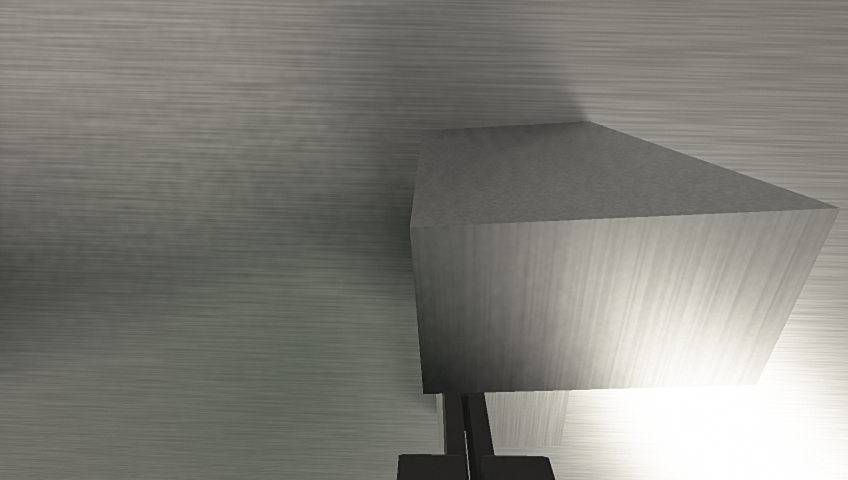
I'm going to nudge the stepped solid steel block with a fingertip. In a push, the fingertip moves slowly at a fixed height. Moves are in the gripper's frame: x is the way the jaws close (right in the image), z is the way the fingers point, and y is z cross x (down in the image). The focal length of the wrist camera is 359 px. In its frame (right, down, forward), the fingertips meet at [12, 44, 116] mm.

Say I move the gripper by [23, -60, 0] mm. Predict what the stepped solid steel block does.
It slides along with almost no turn.

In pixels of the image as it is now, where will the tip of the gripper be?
[561, 197]

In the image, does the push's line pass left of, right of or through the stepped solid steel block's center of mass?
Through it
